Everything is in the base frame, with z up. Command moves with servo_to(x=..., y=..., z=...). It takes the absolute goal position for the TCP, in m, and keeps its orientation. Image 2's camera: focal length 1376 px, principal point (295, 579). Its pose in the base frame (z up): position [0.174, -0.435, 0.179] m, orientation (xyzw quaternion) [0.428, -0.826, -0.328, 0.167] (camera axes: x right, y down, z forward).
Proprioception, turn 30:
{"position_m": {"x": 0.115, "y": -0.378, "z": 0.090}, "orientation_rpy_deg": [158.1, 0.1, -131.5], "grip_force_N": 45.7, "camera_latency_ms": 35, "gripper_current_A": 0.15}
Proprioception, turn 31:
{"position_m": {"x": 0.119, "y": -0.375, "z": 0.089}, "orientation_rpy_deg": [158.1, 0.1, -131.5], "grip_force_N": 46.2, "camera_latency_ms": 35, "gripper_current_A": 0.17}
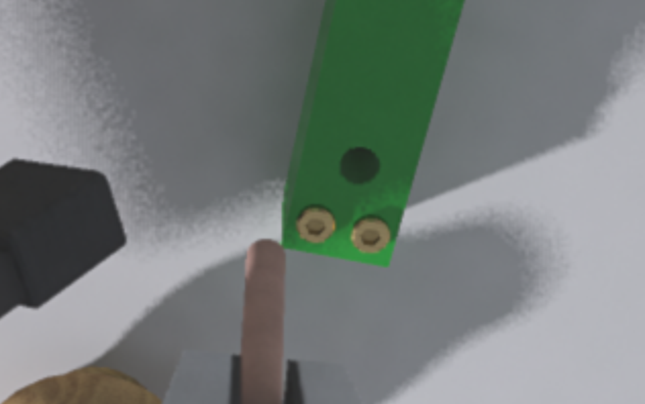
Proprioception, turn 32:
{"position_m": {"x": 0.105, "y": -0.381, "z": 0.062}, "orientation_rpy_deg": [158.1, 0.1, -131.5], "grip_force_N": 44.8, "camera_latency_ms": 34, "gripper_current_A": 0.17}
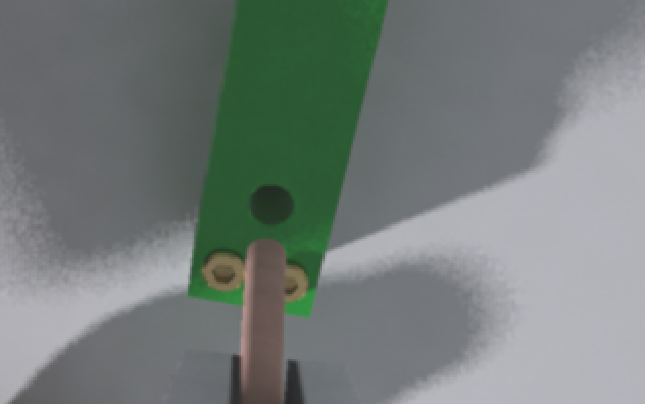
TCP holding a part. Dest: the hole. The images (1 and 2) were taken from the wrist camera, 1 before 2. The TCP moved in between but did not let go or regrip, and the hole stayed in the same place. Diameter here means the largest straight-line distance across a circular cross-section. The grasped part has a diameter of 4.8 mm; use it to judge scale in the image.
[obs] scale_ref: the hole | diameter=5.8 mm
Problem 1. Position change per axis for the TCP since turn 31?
{"x": -0.014, "y": -0.006, "z": -0.027}

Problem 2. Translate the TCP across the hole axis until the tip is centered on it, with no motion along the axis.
servo_to(x=0.105, y=-0.381, z=0.062)

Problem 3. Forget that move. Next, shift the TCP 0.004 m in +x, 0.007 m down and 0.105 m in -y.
servo_to(x=0.109, y=-0.486, z=0.055)
